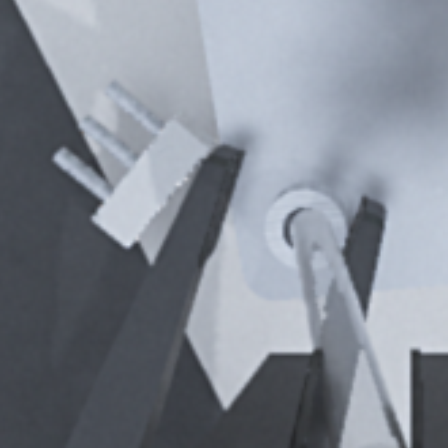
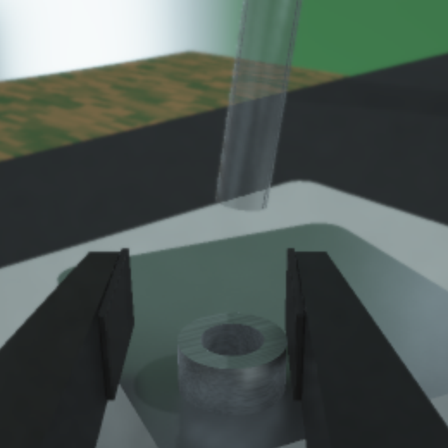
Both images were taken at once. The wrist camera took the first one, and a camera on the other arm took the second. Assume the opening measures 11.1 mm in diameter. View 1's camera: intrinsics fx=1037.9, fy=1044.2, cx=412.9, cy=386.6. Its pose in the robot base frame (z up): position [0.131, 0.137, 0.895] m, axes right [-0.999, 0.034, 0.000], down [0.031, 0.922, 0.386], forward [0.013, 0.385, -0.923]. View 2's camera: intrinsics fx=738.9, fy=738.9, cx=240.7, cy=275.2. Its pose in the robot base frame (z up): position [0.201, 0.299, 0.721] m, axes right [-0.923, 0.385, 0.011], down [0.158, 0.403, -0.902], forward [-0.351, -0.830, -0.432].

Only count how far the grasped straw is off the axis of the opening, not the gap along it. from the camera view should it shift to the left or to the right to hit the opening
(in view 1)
to the left

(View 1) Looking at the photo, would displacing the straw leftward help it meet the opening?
Yes

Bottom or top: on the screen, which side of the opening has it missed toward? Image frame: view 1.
top

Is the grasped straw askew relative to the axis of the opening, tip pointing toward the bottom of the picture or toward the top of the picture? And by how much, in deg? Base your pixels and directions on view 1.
Down, 0.5°

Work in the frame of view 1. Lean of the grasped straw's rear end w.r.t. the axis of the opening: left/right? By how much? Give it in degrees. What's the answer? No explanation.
Right, 8.7°

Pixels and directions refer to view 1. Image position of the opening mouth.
[305, 230]

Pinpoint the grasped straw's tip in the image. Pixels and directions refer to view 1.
[311, 229]

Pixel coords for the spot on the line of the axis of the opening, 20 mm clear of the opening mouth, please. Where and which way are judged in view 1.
[296, 253]

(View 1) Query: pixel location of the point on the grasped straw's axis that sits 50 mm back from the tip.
[329, 298]

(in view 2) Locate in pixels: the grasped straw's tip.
[241, 202]

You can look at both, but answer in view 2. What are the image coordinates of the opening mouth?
[232, 339]

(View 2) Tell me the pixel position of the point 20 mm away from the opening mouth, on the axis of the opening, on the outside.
[233, 232]

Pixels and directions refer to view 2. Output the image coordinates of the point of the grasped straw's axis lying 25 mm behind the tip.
[264, 50]

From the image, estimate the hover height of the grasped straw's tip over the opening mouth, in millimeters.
22.6 mm

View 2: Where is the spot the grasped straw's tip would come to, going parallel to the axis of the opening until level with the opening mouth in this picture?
[239, 319]

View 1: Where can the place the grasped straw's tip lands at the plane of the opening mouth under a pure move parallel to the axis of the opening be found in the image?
[320, 205]

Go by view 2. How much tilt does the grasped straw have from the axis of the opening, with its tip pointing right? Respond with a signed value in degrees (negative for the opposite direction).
-8.0

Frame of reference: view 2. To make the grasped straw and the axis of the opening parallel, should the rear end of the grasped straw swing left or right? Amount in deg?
Left, 8.0°
